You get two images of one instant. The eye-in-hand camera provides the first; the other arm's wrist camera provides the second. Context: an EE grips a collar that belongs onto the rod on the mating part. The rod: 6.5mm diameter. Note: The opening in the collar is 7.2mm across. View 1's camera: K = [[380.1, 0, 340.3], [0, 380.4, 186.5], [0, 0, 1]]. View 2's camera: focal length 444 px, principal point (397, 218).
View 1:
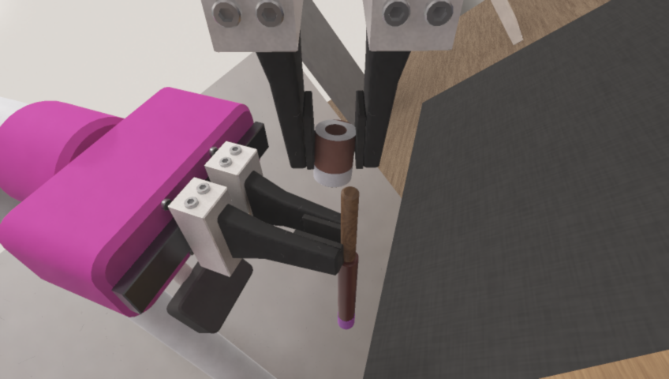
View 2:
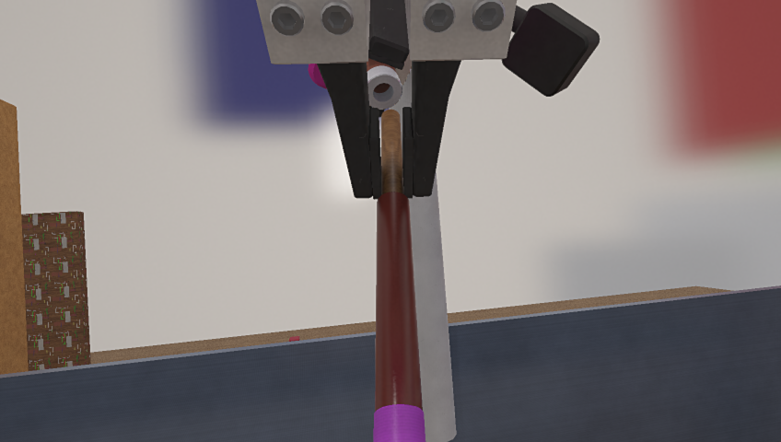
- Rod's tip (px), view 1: (350, 191)
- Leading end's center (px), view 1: (332, 176)
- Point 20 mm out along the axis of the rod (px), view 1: (351, 149)
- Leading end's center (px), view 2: (383, 92)
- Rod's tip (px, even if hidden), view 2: (390, 115)
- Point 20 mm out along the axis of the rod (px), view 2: (389, 86)
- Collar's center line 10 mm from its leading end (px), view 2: (378, 78)
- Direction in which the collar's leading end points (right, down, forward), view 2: [0.20, 0.70, -0.68]
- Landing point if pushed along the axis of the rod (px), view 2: (383, 96)
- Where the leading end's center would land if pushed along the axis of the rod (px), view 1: (332, 181)
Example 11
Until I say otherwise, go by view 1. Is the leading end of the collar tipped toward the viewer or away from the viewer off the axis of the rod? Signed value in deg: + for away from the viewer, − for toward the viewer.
-9
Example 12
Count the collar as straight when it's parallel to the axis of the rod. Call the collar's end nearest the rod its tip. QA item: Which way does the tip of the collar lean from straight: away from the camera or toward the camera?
The tip leans 9° toward the camera.
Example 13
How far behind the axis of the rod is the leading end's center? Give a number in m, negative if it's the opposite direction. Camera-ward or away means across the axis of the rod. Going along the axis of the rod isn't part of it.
+0.005
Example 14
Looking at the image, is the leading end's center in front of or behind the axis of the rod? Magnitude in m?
0.005 m behind
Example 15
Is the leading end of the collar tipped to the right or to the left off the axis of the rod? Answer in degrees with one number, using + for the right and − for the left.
-4
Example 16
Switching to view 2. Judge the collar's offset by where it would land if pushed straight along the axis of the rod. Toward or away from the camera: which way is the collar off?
Toward the camera
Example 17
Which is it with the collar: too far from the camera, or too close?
Too close to the camera, 8 mm.
